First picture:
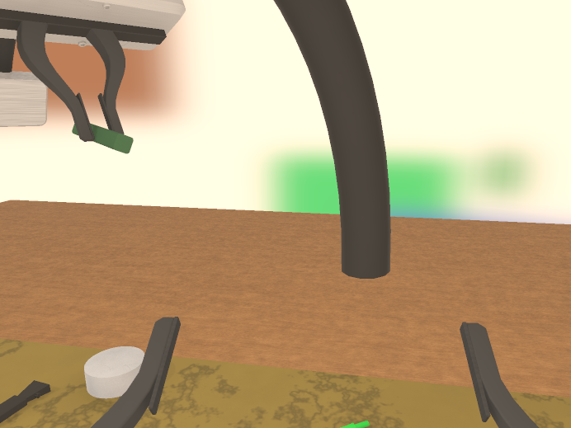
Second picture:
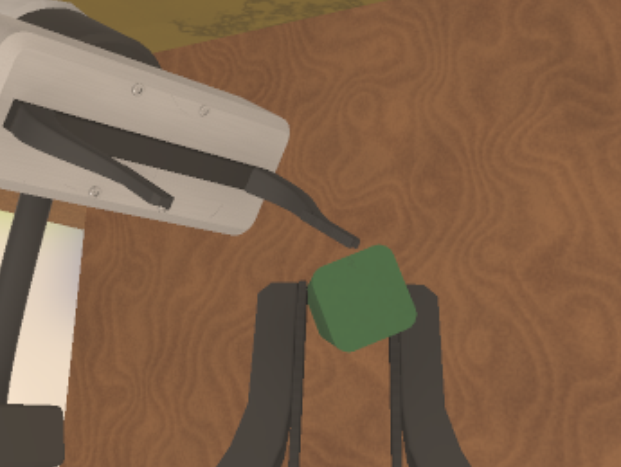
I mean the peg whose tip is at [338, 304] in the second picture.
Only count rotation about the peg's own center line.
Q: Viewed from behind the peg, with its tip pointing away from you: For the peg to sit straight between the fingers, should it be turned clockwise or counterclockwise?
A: clockwise
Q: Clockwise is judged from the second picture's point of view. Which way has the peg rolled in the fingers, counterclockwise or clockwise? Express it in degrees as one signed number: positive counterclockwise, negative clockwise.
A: 23
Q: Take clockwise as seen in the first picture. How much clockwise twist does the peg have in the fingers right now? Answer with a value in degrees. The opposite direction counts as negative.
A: 23
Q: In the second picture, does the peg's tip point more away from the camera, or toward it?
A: away
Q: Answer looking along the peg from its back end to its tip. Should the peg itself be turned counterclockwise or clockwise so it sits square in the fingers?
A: clockwise
